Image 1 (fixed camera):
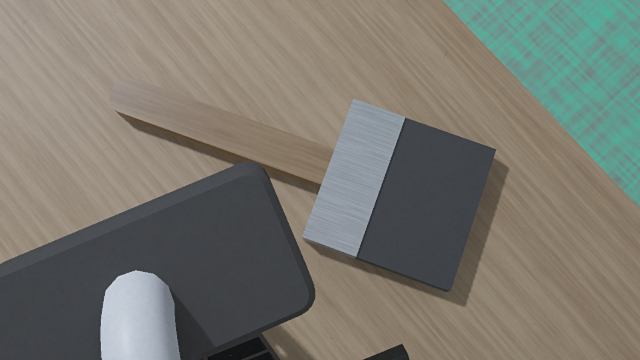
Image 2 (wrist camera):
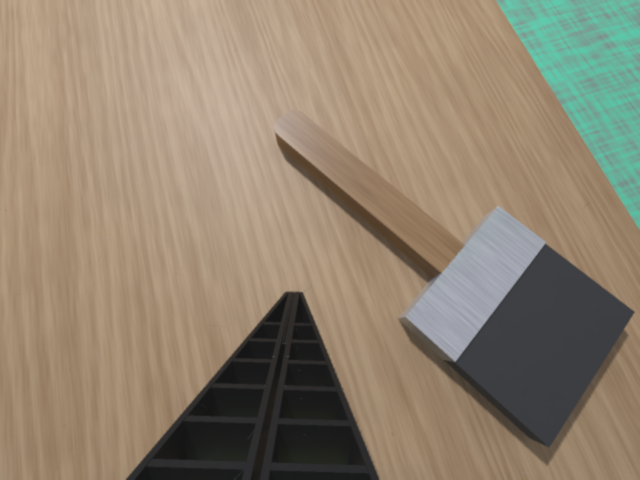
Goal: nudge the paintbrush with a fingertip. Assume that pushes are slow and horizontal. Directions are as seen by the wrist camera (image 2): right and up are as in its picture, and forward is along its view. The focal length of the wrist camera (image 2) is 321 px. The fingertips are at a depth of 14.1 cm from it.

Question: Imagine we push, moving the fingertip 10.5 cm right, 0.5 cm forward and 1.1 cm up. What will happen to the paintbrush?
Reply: It slides, and turns counterclockwise by about 30° (seen from above).

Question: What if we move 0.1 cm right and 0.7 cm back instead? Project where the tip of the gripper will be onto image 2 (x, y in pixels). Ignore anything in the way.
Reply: [294, 310]
